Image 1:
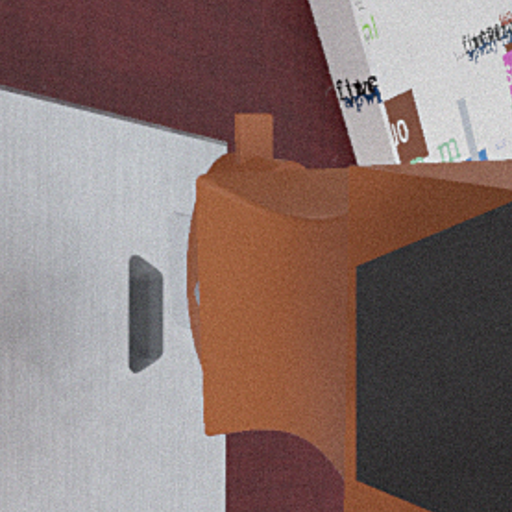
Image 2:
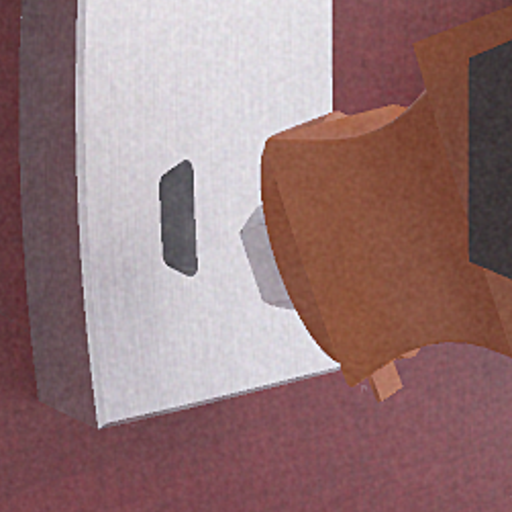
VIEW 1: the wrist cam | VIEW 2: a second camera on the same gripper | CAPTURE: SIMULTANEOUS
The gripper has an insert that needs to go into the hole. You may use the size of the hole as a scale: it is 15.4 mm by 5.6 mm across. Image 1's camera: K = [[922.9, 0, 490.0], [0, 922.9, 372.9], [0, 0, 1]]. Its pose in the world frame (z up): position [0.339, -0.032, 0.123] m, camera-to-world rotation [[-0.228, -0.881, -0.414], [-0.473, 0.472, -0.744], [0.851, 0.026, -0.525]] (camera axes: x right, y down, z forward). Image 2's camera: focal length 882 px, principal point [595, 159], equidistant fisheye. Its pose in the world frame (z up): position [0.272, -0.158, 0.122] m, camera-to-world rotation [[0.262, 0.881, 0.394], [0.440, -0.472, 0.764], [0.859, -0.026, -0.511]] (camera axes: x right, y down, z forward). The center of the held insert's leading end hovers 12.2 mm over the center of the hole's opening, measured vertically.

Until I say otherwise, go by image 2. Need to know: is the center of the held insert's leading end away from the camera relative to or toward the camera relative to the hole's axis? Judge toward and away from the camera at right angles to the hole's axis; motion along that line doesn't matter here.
Away
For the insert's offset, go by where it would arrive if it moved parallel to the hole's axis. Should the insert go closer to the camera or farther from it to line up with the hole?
Closer
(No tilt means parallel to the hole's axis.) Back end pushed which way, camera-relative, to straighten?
Toward the camera.
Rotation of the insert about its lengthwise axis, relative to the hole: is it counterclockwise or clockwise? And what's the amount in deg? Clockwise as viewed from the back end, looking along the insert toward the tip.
Counterclockwise, 11.5 deg
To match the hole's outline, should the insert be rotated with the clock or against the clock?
with
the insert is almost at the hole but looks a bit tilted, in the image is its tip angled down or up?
its tip is angled down.
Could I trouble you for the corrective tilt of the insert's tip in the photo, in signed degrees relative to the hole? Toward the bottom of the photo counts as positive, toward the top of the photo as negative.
-12.1°
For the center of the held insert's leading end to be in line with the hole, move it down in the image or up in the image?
Up
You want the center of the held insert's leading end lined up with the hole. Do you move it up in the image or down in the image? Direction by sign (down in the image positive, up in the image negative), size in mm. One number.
-5
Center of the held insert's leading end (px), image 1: [182, 266]
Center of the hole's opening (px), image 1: [146, 314]
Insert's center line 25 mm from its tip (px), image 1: [325, 305]
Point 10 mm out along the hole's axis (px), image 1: [198, 313]
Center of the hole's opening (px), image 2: [178, 219]
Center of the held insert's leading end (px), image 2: [260, 263]
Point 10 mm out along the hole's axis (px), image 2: [220, 221]
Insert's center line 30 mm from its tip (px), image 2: [445, 217]
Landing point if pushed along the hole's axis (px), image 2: [206, 258]
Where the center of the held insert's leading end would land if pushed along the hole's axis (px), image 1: [117, 269]
